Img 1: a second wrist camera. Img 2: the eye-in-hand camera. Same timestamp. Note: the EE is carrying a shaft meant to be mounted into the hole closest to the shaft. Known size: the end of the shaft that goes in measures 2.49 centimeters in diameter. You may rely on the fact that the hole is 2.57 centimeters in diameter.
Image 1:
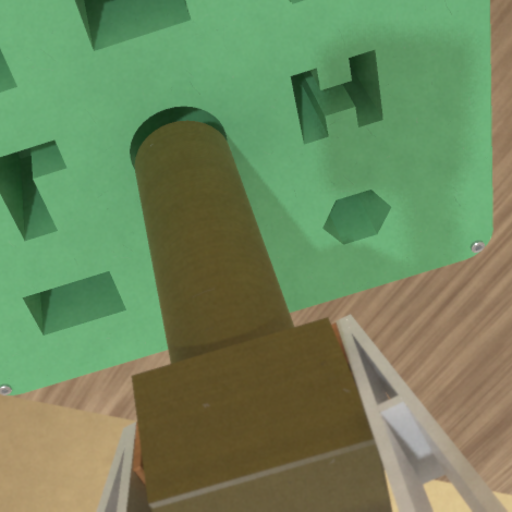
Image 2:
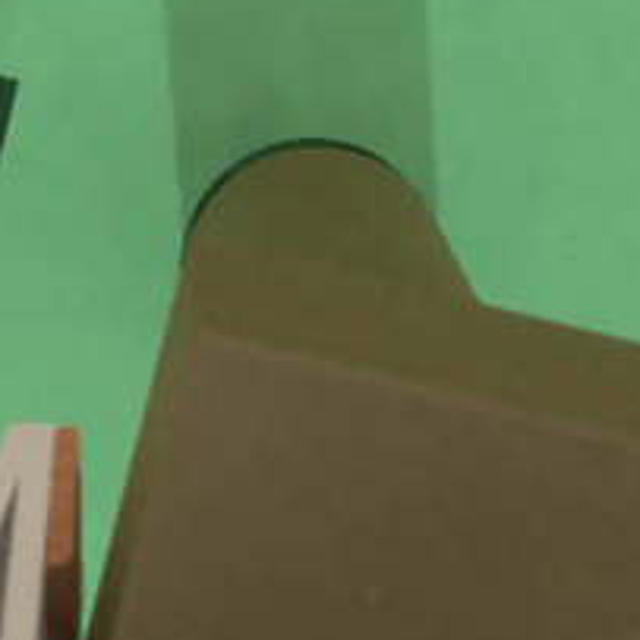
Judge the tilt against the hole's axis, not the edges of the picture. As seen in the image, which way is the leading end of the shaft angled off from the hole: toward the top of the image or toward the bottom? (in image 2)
top
